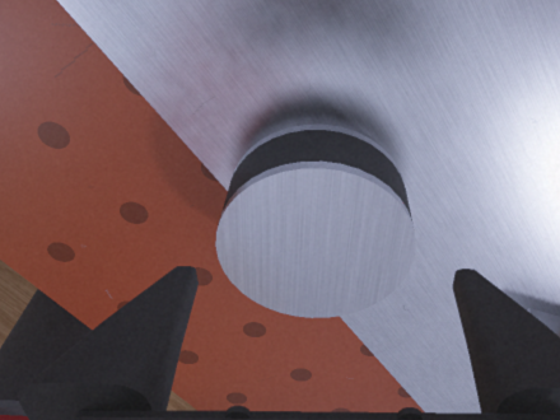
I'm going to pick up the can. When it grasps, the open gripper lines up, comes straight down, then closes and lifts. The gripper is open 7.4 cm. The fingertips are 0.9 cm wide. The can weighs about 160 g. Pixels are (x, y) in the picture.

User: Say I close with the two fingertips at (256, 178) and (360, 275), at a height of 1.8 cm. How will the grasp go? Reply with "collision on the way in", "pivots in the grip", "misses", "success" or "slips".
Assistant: collision on the way in
